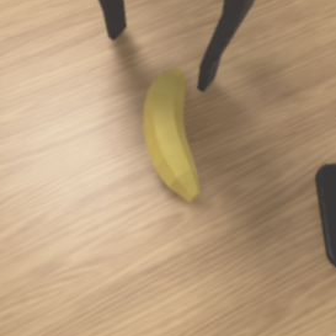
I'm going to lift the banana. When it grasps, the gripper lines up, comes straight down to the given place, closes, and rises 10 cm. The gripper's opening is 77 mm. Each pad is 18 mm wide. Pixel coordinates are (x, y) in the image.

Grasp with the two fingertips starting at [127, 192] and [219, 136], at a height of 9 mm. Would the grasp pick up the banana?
Yes.
